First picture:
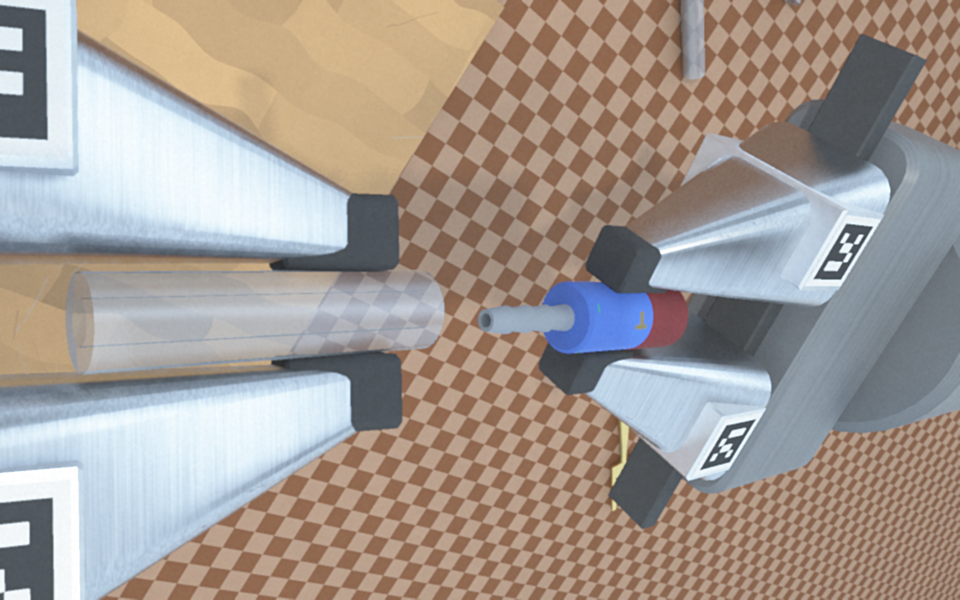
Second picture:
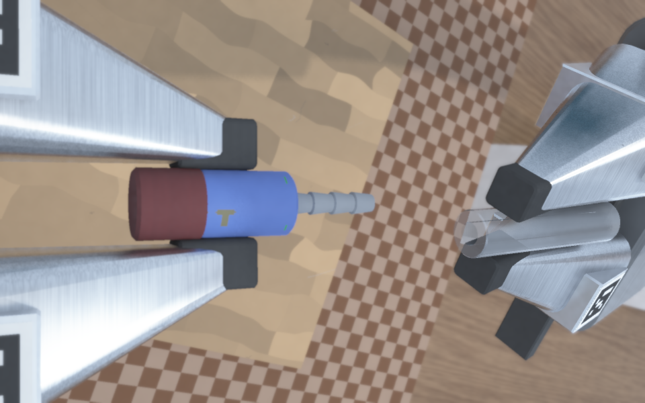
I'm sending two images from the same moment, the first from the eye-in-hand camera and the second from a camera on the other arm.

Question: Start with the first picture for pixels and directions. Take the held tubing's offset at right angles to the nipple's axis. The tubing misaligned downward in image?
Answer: No
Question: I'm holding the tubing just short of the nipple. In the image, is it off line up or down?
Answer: up
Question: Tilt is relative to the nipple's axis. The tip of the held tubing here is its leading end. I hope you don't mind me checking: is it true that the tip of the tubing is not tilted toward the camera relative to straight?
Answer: No
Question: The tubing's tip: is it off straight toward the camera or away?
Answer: Toward, by 3.6°.
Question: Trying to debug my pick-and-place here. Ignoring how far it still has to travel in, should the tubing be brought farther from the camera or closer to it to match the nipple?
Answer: Farther
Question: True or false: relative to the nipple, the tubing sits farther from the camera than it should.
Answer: False
